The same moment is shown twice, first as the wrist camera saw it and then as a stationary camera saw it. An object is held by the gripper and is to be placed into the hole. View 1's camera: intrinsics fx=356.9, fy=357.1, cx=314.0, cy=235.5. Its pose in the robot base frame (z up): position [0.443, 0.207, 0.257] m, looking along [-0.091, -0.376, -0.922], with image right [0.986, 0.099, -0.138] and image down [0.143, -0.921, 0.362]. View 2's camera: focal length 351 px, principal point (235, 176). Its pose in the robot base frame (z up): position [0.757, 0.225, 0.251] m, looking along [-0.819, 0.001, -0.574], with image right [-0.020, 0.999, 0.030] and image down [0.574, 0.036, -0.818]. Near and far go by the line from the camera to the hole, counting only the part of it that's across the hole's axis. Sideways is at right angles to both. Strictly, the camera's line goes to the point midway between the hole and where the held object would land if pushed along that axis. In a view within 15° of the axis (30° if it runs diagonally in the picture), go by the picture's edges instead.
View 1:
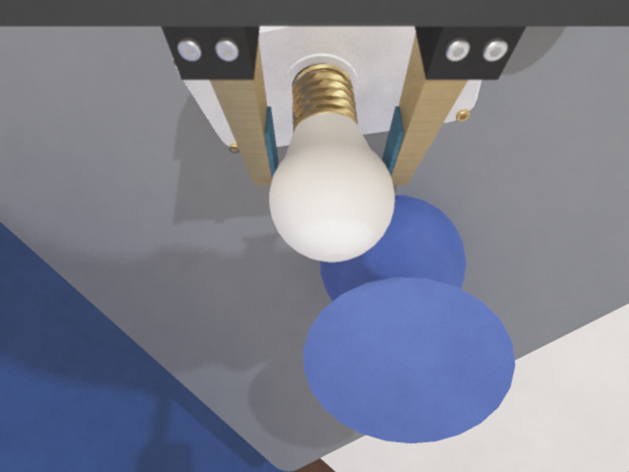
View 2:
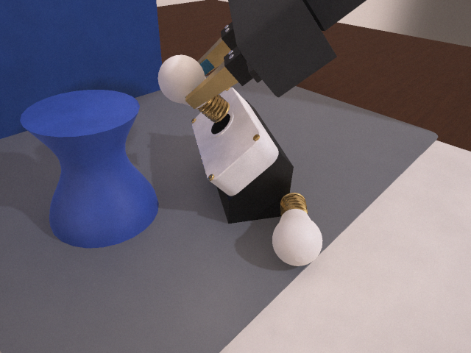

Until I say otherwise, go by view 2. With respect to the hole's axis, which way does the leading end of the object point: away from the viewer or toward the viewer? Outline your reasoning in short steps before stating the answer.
If it were straight, the object would be seen about 64° from end-on
It's seen about 62° from end-on
Its back end leans 64 - 62 = 2° toward the viewer, so its leading end points away from the viewer
Answer: away
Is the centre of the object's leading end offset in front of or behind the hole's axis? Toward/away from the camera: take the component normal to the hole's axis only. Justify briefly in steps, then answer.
View 2: leading end at (221, 112), hole at (220, 123)
View 1: leading end at (322, 88), hole at (321, 89)
Let g be the gap along the axis, d the offset away from view 2's camera, and s the offset downward in view 2
s ≈ -8.7 mm
In view 2 it looks 7.2 mm out along the axis: 0.89 g + 0.45 d + 0.01 s = 7.2
In view 1 it looks 0.4 mm across the axis (right is positive): -0.94 d + 0.35 s = 0.4
Solving: g = 10.0 mm, d = -3.7 mm
Answer: in front
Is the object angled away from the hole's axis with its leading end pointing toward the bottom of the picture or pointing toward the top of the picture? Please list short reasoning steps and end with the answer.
Leading end at (221, 112)
50 mm back along its center line: (184, 82)
If it were straight, that would be at (186, 79)
The difference has a component of 2.7 px toward the bottom of the picture
At about 1.06 px/mm, that's 2.7 / 1.06 = 2.5 mm
Its back end leans asin(2.5 / 50) = 3° that way, so its leading end points toward the top of the picture
Answer: up
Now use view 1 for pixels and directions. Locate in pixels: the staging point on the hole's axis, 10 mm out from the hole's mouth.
(321, 105)
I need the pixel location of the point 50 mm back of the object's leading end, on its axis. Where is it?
(330, 190)
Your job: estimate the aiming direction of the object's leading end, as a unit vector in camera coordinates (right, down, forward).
[-0.05, -0.91, 0.42]
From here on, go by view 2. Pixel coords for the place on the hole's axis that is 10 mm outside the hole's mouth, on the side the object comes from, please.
(214, 117)
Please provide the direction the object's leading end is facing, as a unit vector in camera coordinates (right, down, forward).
[0.66, 0.47, 0.58]
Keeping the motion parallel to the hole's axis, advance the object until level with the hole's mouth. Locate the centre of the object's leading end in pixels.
(227, 118)
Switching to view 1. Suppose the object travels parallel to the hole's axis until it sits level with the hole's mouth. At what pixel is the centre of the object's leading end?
(321, 71)
